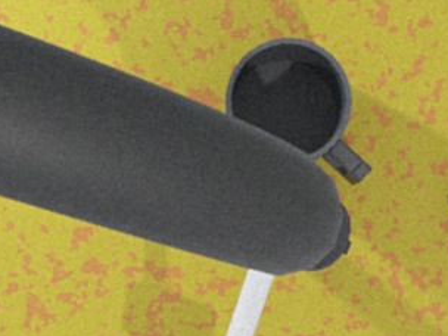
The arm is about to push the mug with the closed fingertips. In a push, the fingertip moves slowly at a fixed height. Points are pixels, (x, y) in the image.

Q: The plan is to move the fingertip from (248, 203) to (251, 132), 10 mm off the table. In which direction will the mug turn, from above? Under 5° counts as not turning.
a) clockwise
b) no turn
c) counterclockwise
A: a
